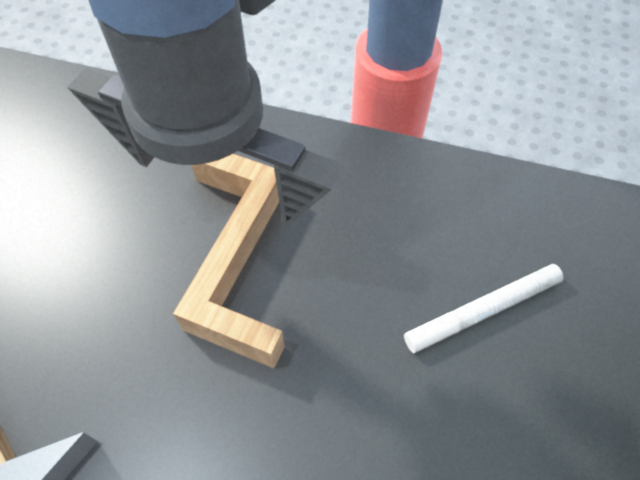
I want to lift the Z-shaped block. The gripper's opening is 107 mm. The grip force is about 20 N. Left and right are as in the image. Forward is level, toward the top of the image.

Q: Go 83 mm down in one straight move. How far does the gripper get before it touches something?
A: All the way
